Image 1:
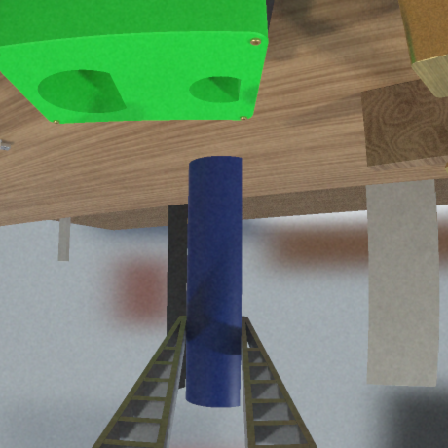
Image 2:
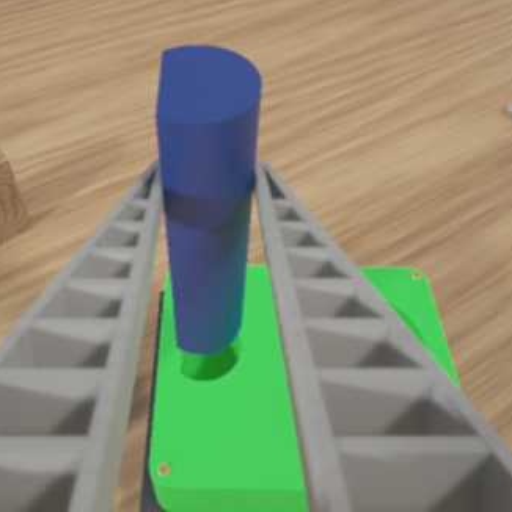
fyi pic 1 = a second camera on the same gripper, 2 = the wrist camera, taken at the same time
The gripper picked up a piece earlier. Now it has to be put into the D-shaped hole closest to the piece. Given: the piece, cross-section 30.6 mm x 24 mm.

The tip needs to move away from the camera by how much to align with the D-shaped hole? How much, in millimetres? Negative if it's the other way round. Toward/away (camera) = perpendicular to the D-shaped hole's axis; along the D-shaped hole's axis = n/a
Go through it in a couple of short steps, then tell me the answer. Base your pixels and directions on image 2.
Image 2: tip at (201,315), D-shaped hole at (204,344)
Image 1: tip at (221,165), D-shaped hole at (220,90)
Let g be the gap along the axis, d the offset away from image 2's camera, and s the offset to the right in image 2
s ≈ -0.9 mm
In image 2 it looks 10.3 mm out along the axis: 0.45 g + 0.89 d = 10.3
In image 1 it looks 34.4 mm out along the axis: 0.9 g + 0.43 d + 0.02 s = 34.4
Solving: g = 43.1 mm, d = -10.2 mm
=> 10.2
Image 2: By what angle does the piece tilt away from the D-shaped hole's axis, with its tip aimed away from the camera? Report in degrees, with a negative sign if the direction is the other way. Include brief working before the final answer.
Tip at (201,315)
50 mm back along its center line: (199,231)
If it were straight, that would be at (199,231)
The difference has a component of 0.0 px further from the camera
At about 2.62 px/mm, that's 0.0 / 2.62 = 0.0 mm
Its back end leans asin(0.0 / 50) = 0° that way
=> 0
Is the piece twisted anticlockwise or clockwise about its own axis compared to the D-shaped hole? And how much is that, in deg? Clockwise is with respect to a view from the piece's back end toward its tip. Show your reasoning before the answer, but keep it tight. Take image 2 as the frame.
Across its tip, its midline runs from (168,315) to (234,315)
Matched to the D-shaped hole, that would run from (168,314) to (234,316)
So it's rolled about 1° anticlockwise
=> 1° anticlockwise
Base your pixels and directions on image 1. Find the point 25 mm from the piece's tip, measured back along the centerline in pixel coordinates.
(221,218)
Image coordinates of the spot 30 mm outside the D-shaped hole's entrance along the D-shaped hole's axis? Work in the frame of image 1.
(220,145)
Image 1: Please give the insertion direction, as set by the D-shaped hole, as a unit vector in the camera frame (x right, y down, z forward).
[0.01, -0.99, 0.12]
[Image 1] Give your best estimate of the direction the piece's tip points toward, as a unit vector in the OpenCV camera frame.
[0.01, -0.99, 0.12]
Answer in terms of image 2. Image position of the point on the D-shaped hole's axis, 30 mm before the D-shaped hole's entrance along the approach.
(203,309)
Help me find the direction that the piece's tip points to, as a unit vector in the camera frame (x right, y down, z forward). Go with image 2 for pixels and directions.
[0.00, 0.71, 0.70]
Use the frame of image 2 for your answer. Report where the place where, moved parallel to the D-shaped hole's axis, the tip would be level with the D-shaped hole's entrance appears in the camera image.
(202,367)
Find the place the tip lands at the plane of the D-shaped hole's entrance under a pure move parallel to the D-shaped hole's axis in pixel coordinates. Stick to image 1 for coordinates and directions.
(221,81)
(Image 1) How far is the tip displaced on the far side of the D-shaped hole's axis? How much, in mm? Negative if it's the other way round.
-10.0
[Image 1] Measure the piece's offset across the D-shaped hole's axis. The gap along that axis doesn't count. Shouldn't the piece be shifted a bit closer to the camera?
No
